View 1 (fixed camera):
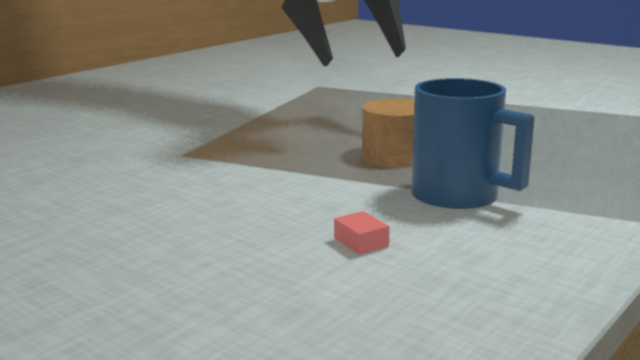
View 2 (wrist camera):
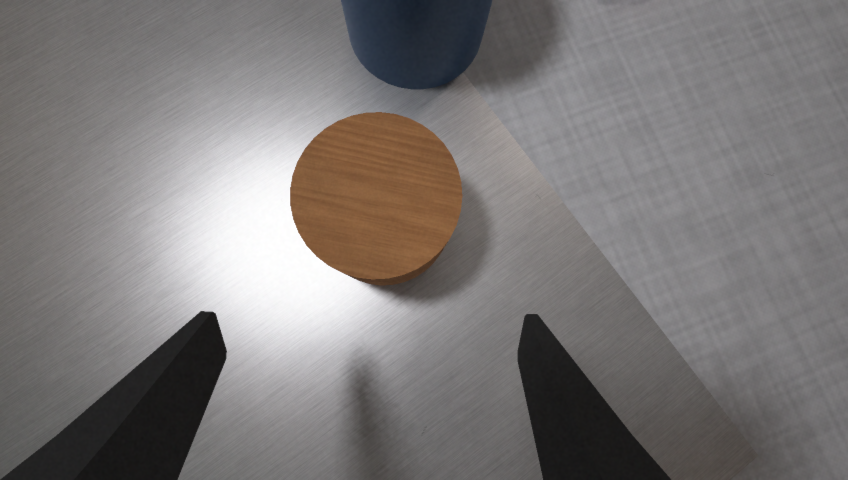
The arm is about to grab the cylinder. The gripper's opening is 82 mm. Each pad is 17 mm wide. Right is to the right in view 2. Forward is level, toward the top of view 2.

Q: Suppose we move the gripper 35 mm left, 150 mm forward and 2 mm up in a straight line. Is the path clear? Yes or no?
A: No
